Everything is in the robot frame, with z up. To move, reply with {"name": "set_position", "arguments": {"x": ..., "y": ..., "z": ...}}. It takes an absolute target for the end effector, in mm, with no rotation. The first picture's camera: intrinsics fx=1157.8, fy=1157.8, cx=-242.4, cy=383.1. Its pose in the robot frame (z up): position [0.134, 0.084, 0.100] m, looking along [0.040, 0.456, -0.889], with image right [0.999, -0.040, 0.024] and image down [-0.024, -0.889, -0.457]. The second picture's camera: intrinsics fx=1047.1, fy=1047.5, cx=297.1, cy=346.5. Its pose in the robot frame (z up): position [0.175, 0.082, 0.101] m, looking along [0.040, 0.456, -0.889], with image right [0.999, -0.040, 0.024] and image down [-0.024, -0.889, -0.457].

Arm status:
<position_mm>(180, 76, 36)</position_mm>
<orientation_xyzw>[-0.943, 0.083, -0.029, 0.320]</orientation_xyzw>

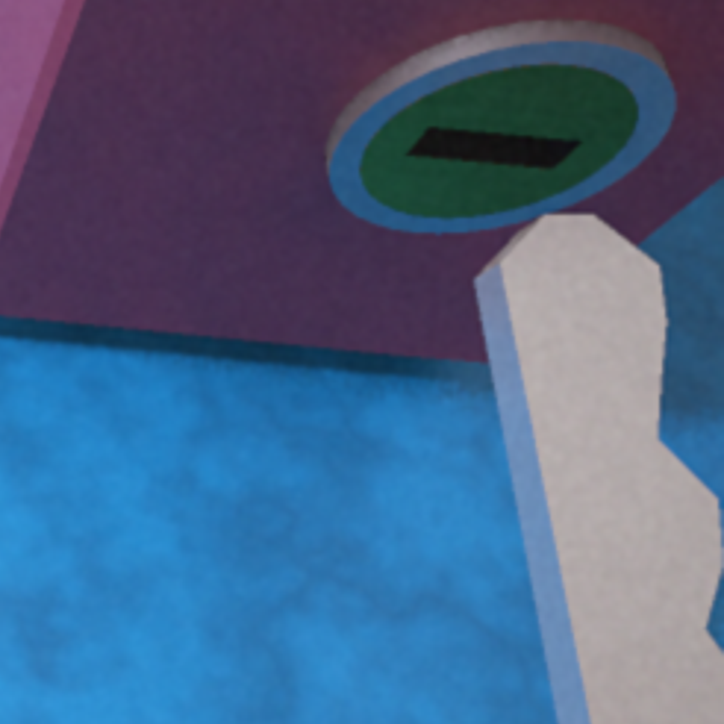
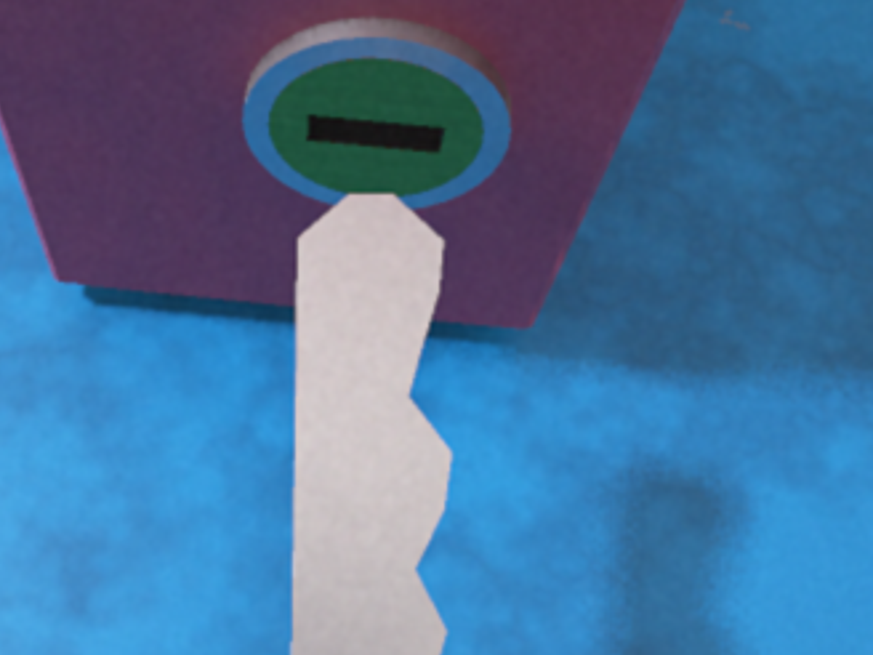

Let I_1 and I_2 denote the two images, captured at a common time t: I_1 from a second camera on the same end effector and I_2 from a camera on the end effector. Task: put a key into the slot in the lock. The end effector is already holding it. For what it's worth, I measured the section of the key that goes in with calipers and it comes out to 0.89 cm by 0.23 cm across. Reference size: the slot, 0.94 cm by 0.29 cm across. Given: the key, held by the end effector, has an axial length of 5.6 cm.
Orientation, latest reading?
[-0.943, 0.083, -0.029, 0.320]

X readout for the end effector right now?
180 mm

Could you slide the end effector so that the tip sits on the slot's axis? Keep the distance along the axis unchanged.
{"name": "set_position", "arguments": {"x": 180, "y": 76, "z": 32}}
